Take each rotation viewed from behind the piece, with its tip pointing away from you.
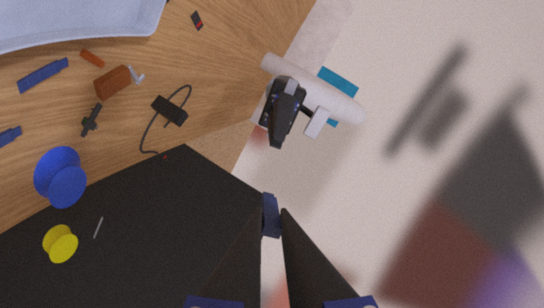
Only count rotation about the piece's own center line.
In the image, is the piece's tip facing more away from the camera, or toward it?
Away
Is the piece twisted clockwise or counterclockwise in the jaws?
Clockwise
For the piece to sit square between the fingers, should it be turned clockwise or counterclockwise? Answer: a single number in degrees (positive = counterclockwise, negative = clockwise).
13.3
